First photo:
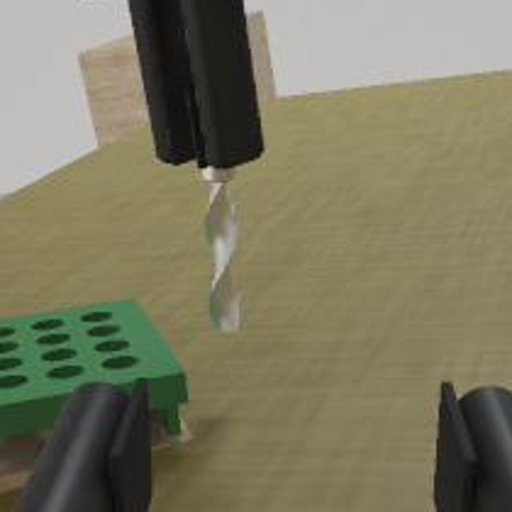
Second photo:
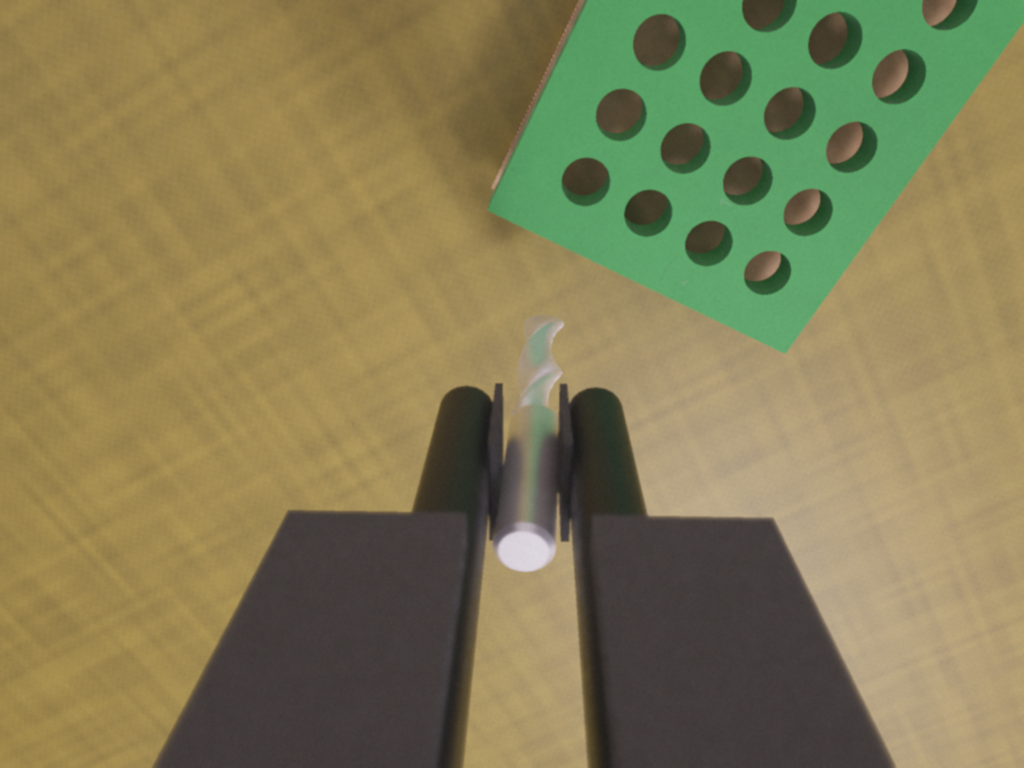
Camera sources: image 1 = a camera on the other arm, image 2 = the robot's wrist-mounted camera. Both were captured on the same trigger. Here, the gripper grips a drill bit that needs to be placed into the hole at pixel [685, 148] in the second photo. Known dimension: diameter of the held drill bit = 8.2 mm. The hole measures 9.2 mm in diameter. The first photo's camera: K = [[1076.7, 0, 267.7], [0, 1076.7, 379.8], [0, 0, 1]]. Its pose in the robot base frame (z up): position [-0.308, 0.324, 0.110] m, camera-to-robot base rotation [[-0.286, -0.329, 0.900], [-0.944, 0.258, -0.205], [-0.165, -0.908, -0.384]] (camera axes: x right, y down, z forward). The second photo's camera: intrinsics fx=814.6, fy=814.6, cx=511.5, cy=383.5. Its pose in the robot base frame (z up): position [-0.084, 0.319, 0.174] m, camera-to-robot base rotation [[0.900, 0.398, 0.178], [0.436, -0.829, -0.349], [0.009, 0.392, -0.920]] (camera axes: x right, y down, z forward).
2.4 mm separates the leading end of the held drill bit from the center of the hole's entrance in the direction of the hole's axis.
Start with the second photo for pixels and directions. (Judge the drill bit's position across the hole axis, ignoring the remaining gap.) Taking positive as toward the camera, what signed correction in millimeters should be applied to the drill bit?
+25 mm
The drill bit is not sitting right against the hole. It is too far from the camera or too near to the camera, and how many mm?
Too far from the camera, by 25 mm.
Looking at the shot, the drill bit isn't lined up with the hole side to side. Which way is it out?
Left
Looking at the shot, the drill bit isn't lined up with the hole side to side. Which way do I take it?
Right
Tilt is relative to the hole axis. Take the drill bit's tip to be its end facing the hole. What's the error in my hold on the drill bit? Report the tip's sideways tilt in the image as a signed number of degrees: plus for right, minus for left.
2.8°
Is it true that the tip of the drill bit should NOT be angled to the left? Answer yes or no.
no
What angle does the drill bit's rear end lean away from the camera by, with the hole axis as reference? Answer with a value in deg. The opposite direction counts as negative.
+1.1
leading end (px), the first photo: (225, 327)
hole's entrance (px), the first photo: (58, 354)
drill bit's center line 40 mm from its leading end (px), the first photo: (218, 170)
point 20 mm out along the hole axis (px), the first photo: (46, 278)
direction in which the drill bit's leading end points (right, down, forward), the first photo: [0.03, 0.93, 0.37]
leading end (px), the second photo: (544, 323)
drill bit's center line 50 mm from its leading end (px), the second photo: (531, 467)
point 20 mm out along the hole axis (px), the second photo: (705, 174)
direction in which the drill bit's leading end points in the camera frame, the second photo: [0.07, -0.49, 0.87]
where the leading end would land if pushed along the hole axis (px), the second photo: (543, 318)
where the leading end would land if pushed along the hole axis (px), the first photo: (226, 336)
